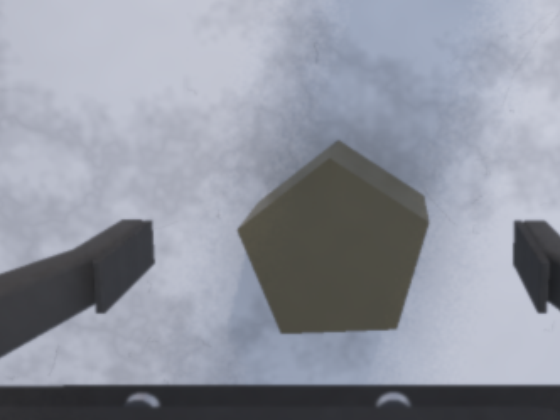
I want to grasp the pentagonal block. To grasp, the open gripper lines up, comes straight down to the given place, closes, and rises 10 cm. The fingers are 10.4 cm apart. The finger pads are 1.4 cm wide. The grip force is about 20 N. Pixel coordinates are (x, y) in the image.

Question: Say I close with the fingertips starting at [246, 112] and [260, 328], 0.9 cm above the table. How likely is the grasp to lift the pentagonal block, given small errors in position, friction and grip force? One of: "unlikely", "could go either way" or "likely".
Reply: unlikely
